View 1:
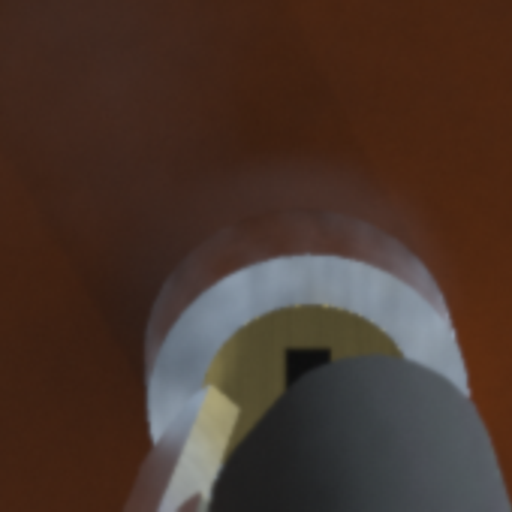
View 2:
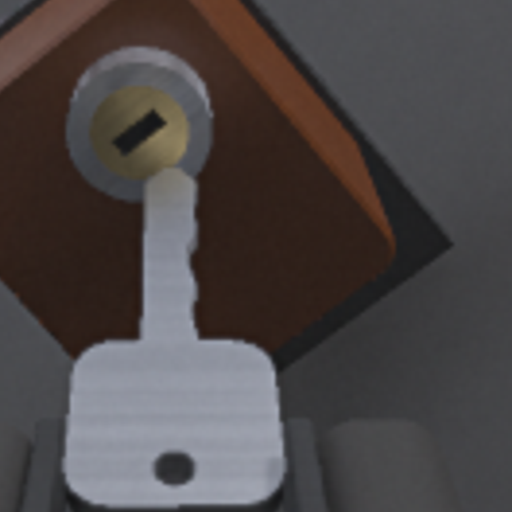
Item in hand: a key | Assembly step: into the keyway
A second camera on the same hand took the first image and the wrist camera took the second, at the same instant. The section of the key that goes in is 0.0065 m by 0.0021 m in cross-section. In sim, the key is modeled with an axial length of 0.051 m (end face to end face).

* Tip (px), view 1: (196, 420)
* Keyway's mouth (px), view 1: (308, 404)
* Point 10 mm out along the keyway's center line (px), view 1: (324, 491)
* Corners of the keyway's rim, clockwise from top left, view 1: (284, 348), (331, 347), (332, 459), (285, 460)
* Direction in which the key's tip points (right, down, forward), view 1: [0.19, -0.08, 0.98]
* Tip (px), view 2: (171, 175)
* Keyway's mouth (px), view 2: (139, 132)
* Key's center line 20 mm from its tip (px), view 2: (172, 283)
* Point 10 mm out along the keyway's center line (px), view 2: (136, 162)
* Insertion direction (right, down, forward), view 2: [0.00, -0.22, 0.98]
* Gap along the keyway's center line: 1.7 mm
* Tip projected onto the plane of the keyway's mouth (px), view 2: (171, 170)
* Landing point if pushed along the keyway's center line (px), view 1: (195, 406)
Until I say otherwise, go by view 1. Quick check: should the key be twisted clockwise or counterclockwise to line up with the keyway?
counterclockwise
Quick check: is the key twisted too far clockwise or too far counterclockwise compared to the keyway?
clockwise
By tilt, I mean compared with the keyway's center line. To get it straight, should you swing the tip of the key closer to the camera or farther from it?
closer
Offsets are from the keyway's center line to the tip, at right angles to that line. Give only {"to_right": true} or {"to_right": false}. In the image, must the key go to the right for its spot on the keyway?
{"to_right": true}
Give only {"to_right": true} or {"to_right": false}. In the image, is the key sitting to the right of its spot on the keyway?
{"to_right": false}
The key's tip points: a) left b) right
b
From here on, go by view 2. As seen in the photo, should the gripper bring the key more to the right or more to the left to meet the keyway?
It should bring it more to the left.
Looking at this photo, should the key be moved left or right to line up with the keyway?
It should be moved left.
